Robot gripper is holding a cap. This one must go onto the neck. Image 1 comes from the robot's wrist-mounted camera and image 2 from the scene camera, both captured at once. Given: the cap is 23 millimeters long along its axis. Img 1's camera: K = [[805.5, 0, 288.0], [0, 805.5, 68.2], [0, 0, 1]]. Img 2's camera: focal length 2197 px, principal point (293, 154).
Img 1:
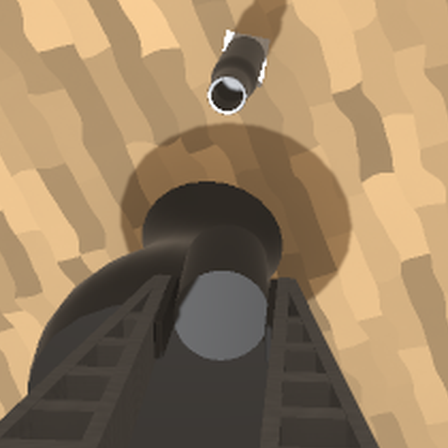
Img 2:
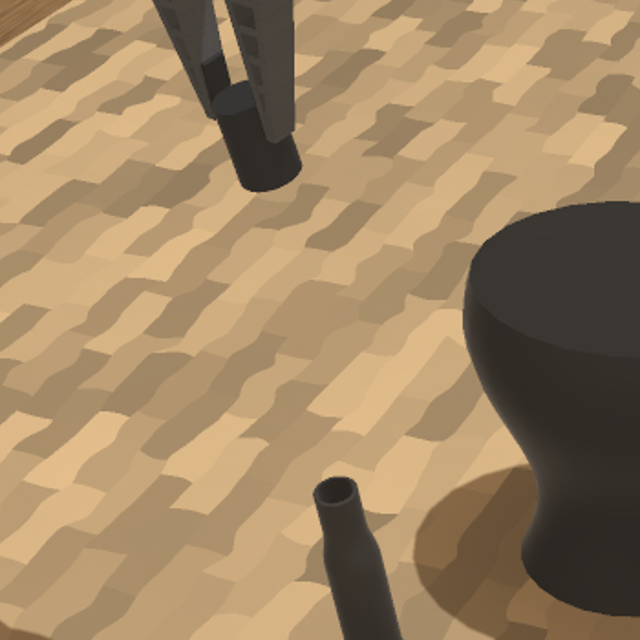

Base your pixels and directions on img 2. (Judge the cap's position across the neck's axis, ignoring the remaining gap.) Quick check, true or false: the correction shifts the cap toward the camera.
True
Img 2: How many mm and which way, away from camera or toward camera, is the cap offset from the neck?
14.2 mm away from the camera.
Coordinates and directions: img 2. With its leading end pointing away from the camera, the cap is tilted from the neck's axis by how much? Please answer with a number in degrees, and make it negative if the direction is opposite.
-1.4
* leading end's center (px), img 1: (226, 263)
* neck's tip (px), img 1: (227, 95)
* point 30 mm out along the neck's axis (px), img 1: (214, 122)
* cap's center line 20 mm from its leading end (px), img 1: (222, 308)
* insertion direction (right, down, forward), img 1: [0.03, -0.21, 0.98]
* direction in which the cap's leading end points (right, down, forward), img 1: [-0.04, -0.15, 0.99]
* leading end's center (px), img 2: (271, 174)
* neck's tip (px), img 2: (335, 490)
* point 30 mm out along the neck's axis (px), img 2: (312, 400)
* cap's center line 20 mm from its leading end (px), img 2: (246, 105)
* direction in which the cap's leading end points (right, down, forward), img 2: [0.29, 0.82, 0.49]
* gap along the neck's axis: 88.7 mm
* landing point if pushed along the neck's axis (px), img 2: (341, 453)
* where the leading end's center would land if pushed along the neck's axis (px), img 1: (258, 133)
